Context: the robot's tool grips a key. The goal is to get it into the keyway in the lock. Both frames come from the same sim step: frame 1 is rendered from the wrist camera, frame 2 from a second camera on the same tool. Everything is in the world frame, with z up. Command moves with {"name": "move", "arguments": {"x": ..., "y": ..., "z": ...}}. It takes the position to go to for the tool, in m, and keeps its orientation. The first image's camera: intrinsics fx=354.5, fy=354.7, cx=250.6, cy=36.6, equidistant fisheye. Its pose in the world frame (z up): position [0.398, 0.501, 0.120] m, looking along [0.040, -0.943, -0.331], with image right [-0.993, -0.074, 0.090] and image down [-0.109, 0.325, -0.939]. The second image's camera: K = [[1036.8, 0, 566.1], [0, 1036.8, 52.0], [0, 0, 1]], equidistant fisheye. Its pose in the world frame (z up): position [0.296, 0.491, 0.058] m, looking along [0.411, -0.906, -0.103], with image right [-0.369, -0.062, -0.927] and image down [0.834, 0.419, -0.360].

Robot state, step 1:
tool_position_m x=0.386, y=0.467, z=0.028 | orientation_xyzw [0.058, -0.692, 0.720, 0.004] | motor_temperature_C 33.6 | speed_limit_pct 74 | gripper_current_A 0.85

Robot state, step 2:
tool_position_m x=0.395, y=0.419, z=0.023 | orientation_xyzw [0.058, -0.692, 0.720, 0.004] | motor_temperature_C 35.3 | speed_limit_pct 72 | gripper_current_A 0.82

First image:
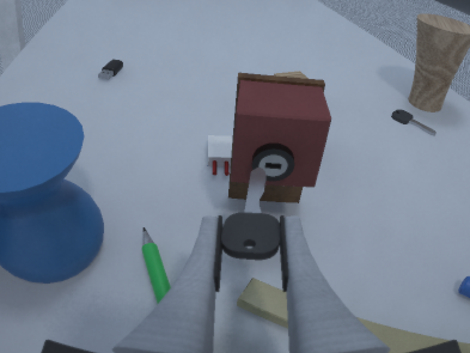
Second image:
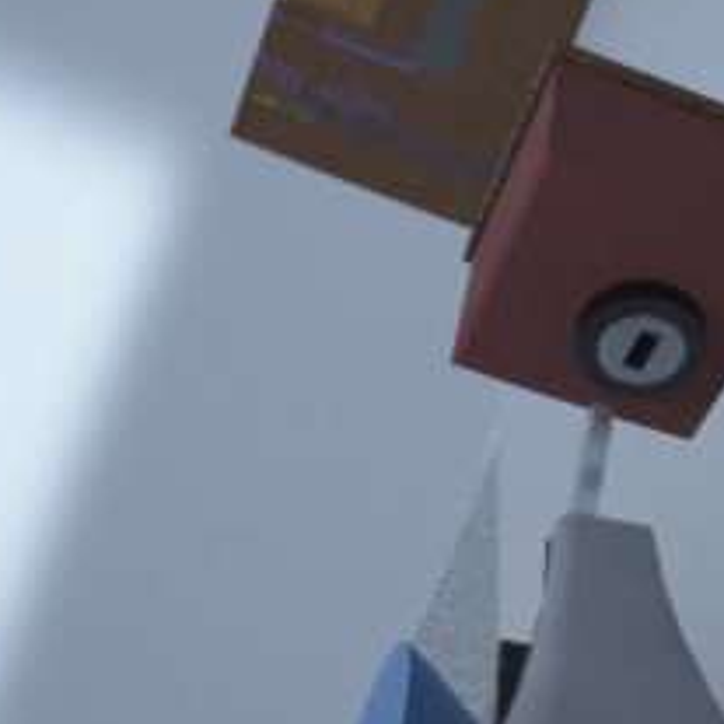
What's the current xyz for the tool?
x=0.395, y=0.419, z=0.023

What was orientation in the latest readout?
[0.058, -0.692, 0.720, 0.004]

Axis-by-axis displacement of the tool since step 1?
x=0.009, y=-0.048, z=-0.005

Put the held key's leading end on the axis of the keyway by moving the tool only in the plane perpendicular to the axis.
{"name": "move", "arguments": {"x": 0.389, "y": 0.419, "z": 0.019}}
